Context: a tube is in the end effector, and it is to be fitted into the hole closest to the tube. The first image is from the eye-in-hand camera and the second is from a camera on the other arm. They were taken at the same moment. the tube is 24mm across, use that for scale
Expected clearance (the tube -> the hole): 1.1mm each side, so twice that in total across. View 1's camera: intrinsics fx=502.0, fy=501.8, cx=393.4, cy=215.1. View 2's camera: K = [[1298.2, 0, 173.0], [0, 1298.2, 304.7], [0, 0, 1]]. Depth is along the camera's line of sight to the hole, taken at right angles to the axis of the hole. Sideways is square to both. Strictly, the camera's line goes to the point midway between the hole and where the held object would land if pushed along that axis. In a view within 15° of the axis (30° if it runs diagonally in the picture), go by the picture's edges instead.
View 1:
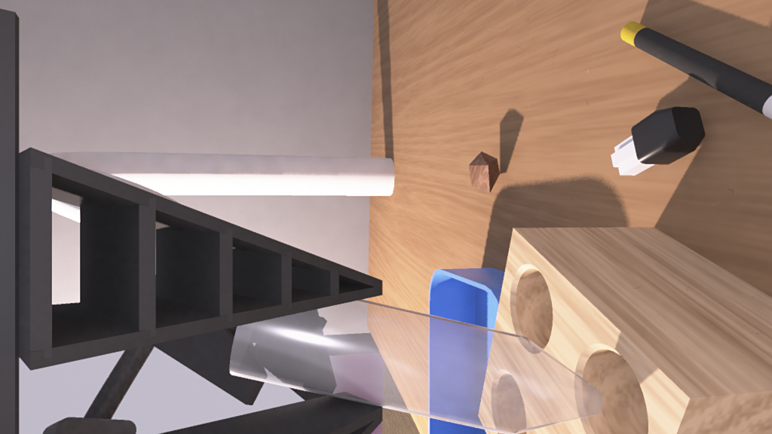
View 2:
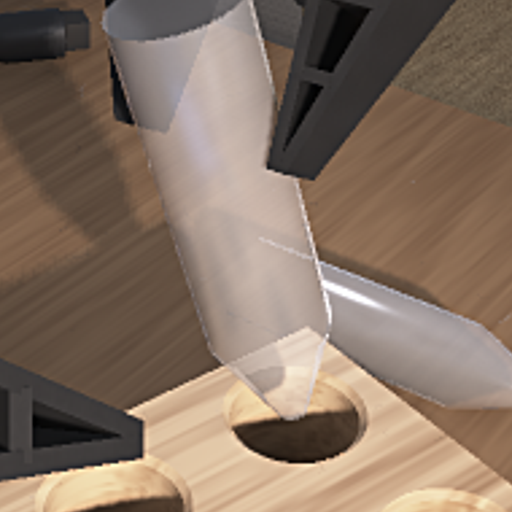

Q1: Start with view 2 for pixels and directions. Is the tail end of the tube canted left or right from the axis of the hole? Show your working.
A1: Tip at (292, 409)
50 mm back along its center line: (233, 205)
If it were straight, that would be at (313, 196)
The difference has a component of 78.3 px left
At about 5.7 px/mm, that's 78.3 / 5.7 = 13.7 mm
Its tail end leans asin(13.7 / 50) = 16° that way, so its tip points right
Answer: left
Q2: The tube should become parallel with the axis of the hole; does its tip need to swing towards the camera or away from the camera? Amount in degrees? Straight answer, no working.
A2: towards, 3°
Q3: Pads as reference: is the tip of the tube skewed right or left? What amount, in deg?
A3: right, 14°
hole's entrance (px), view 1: (607, 403)
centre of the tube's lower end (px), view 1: (596, 401)
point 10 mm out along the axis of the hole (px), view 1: (571, 406)
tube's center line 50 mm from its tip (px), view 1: (405, 359)
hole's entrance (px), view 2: (295, 412)
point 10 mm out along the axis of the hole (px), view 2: (298, 374)
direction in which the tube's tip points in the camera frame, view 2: [0.26, 0.76, 0.59]
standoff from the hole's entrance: 2.0 mm
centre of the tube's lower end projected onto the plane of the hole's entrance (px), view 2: (292, 416)
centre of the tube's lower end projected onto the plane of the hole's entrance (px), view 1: (603, 401)
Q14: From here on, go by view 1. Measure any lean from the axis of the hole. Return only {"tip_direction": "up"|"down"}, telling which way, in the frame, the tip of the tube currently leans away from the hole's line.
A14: {"tip_direction": "down"}
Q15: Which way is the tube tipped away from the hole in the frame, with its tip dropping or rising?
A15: dropping
